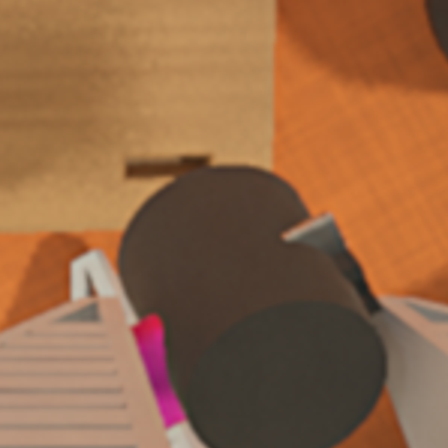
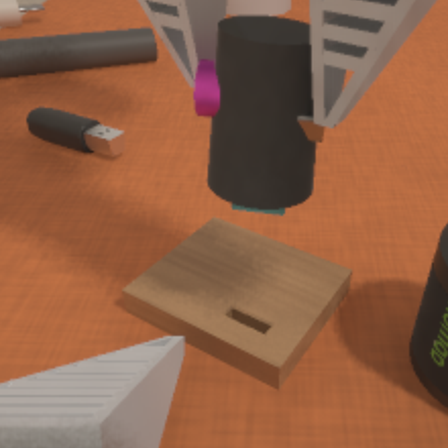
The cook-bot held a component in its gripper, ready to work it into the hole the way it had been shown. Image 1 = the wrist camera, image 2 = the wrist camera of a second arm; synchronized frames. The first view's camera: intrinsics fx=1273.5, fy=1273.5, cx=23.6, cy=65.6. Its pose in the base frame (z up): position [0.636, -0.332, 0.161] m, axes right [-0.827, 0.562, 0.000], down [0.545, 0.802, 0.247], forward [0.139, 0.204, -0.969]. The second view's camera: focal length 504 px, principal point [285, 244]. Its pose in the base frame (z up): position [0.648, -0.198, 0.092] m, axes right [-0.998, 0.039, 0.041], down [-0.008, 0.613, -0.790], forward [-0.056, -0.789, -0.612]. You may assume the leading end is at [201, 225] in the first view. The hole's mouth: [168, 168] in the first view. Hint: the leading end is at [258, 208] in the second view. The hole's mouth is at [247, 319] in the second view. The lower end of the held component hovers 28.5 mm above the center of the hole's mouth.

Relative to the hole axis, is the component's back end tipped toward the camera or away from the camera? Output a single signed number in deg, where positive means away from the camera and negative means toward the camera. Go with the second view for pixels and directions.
-2
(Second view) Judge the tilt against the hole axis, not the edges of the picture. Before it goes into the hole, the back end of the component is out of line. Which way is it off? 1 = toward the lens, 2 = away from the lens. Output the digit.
1
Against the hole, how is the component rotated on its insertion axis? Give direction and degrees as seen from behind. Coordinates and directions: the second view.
Anticlockwise 26°
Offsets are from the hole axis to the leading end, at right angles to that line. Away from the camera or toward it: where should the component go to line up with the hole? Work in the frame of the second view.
Toward it
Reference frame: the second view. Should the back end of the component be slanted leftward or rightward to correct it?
It should be slanted leftward.
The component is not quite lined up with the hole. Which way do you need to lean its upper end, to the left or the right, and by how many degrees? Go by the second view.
To the left, 3°
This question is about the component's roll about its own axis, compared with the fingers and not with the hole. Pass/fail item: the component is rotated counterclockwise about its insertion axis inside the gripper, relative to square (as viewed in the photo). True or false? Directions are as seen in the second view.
True
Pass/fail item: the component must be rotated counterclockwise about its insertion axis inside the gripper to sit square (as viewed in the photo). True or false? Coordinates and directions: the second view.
False
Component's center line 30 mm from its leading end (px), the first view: [273, 359]
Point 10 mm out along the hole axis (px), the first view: [177, 195]
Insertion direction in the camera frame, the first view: [0.00, -0.25, 0.97]
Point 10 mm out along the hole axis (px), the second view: [247, 286]
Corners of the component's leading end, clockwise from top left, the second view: [234, 202], [284, 208], [283, 215], [232, 209]
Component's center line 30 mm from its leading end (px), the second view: [269, 57]
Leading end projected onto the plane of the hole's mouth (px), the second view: [257, 310]
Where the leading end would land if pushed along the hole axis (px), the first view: [171, 142]
